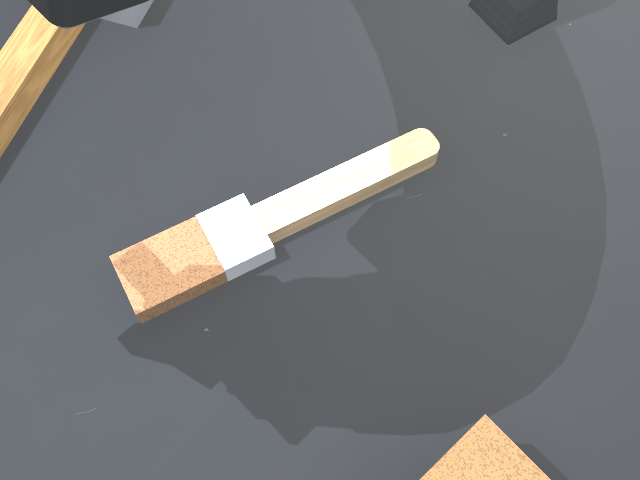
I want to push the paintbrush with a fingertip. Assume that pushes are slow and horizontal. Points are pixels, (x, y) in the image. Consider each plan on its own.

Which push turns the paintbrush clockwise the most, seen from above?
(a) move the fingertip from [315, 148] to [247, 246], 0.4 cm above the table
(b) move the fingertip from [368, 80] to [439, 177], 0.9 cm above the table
(b)

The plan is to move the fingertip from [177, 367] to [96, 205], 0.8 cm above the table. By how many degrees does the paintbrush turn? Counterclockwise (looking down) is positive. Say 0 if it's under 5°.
-35

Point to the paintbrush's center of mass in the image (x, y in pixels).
[266, 222]

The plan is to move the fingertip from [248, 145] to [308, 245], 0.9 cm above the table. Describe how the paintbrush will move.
It slides, and turns clockwise by about 25° (seen from above).

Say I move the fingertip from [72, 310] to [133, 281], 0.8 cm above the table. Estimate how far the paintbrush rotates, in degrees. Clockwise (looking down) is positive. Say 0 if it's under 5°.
0

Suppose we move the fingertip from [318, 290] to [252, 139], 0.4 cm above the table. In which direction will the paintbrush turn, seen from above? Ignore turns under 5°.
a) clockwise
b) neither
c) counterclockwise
c
